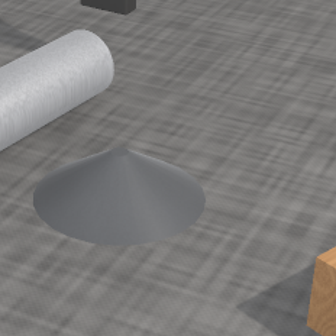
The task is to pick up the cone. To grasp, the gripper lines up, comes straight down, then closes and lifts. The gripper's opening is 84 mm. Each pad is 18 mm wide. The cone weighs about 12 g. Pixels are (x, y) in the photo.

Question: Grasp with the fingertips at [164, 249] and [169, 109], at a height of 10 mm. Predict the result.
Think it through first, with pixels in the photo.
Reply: Way in: clear.
The fingers overlap it by 4 mm from their tips.
They meet a corner or a slope.
That's too steep for friction to hold.
Answer: It slips out of the fingers as they lift.
